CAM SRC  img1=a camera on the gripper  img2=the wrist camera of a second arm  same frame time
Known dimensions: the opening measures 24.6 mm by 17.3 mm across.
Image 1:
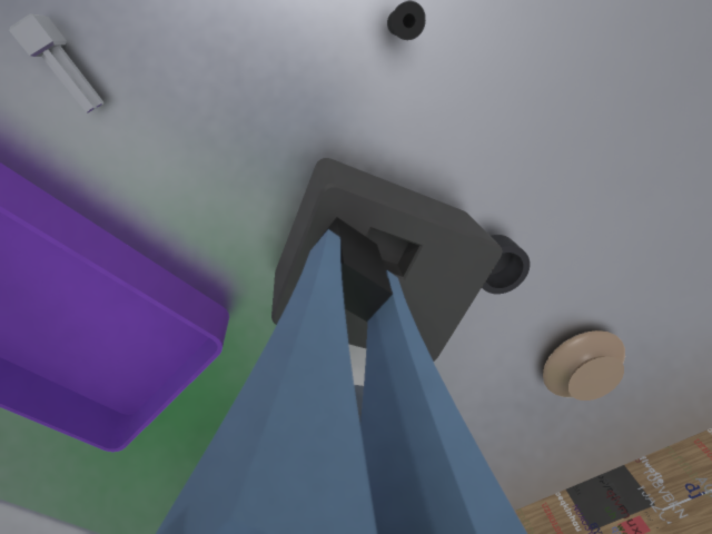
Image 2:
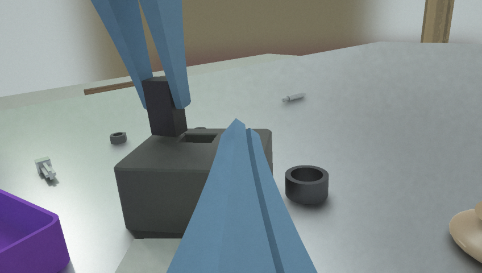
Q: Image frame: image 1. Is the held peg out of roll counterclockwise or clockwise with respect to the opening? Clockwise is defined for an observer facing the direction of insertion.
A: clockwise
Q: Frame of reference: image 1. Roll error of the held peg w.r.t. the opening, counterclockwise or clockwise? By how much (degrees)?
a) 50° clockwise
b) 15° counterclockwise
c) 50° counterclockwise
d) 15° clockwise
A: d
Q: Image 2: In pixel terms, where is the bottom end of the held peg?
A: (169, 132)
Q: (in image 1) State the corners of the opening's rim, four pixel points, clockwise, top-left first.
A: (371, 229), (420, 246), (403, 278), (355, 262)
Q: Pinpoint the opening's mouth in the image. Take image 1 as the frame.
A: (388, 254)
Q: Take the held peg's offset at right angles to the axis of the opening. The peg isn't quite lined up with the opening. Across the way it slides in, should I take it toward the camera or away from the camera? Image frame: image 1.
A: away
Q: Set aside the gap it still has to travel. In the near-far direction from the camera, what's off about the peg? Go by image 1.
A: It's too near the camera.
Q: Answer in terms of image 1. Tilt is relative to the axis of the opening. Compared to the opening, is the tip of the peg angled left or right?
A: Right.
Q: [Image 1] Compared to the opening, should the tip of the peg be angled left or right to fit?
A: Left.
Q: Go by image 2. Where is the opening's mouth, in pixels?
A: (197, 137)
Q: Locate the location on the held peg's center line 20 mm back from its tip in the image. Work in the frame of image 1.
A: (351, 266)
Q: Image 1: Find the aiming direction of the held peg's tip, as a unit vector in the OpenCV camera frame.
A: [-0.10, -0.49, 0.87]
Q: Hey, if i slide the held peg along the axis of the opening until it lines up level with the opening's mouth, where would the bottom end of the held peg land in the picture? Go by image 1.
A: (346, 239)
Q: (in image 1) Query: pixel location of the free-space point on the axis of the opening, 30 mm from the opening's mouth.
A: (403, 289)
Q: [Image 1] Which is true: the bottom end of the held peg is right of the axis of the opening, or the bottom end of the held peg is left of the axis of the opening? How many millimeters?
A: 15.3 mm left
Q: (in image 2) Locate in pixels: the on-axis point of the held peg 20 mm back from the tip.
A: (165, 106)
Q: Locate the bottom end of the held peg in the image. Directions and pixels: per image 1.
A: (347, 243)
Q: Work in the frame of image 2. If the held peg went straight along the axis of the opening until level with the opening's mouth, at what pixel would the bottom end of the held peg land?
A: (170, 137)
